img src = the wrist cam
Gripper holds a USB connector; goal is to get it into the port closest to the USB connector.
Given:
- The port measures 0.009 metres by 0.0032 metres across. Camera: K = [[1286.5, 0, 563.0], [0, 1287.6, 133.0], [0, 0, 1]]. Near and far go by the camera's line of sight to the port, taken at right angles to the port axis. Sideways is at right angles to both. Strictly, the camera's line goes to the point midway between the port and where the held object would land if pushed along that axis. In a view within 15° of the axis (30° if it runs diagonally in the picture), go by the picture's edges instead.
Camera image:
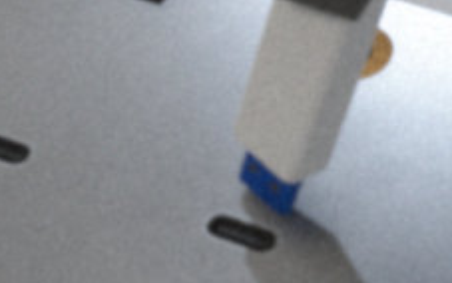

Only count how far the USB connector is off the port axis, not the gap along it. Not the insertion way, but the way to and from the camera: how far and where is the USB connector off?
3.5 mm too far from the camera
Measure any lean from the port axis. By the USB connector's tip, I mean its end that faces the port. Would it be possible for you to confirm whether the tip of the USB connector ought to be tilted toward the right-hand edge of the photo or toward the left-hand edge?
It ought to be tilted toward the right-hand edge.
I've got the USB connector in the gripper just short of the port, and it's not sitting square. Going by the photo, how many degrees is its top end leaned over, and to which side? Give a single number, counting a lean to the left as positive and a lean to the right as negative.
-27°
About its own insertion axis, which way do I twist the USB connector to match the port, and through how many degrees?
Counterclockwise, through 18 degrees.
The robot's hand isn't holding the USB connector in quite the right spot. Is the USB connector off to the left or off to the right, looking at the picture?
It's off to the right.
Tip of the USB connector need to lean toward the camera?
No
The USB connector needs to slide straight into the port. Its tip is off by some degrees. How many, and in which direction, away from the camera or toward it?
6 degrees, toward the camera.
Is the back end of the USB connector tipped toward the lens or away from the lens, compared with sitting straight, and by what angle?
Away from the lens, 6°
